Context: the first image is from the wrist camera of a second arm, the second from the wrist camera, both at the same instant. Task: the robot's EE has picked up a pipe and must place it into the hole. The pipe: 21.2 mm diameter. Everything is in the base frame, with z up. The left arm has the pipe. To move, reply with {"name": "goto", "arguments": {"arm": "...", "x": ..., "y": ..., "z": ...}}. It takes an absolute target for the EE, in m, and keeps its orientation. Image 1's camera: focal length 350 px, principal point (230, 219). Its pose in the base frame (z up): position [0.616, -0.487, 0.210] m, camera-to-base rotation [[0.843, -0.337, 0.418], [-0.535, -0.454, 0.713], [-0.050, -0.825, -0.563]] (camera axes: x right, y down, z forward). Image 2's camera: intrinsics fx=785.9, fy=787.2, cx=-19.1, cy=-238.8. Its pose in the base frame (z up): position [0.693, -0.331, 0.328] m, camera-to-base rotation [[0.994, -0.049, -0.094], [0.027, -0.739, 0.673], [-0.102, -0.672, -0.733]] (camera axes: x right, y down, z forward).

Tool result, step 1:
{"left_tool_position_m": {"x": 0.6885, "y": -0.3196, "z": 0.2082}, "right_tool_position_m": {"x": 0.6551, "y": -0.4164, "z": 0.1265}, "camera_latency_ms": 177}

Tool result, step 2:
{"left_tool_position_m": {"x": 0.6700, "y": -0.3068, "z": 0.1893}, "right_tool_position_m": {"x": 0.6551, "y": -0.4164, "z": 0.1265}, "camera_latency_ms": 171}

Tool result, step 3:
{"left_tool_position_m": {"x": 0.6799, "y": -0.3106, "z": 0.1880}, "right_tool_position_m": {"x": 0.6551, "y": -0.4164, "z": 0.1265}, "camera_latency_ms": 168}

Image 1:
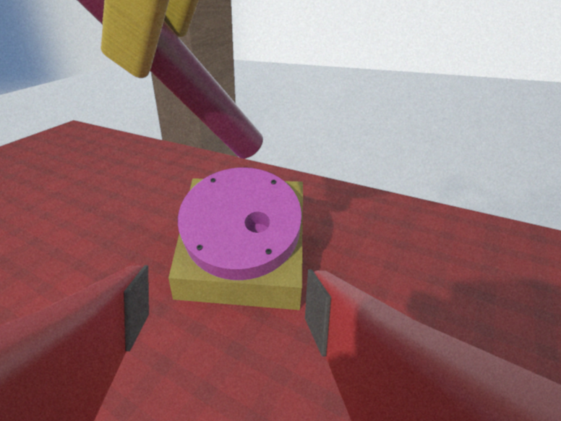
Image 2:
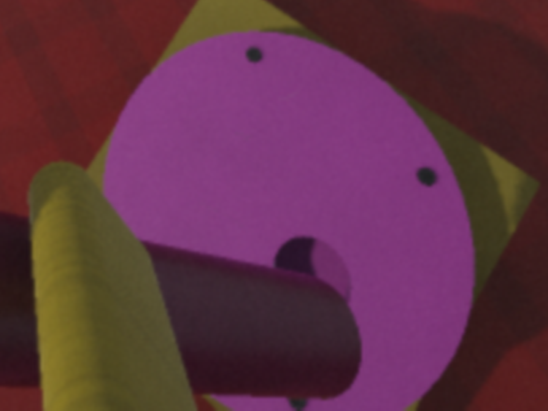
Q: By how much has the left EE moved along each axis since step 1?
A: {"x": -0.0086, "y": 0.0090, "z": -0.0202}
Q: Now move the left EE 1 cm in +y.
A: {"name": "goto", "arguments": {"arm": "left", "x": 0.6799, "y": -0.3006, "z": 0.1880}}
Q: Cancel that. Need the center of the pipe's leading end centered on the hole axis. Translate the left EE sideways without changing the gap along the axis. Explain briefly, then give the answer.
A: Now at {"x": 0.6799, "y": -0.3106, "z": 0.1880}
Move by {"x": 0.0013, "y": -0.0010, "z": 0.0000}
x: 0.6799 + 0.0013 = 0.6812
y: -0.3106 - 0.0010 = -0.3116
z: 0.1880 + 0.0000 = 0.1880
=> {"name": "goto", "arguments": {"arm": "left", "x": 0.6812, "y": -0.3116, "z": 0.1880}}
